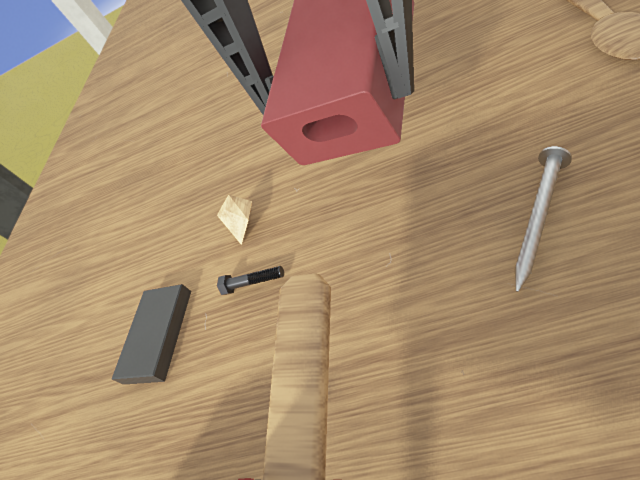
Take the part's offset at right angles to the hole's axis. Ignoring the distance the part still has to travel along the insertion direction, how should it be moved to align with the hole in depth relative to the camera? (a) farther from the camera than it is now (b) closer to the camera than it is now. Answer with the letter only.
b

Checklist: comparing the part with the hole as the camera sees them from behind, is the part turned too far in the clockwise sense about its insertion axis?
Yes

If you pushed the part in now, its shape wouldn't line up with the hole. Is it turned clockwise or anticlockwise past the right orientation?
It's turned clockwise past it.

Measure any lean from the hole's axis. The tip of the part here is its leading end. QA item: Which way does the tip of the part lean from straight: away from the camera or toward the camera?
The tip leans 5° away from the camera.

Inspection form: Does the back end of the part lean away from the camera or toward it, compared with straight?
The back end leans 5° toward the camera.

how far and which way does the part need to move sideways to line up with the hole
1.2 mm left

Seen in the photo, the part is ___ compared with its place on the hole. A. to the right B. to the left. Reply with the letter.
A

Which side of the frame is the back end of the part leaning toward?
Right

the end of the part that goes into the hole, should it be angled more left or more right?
right
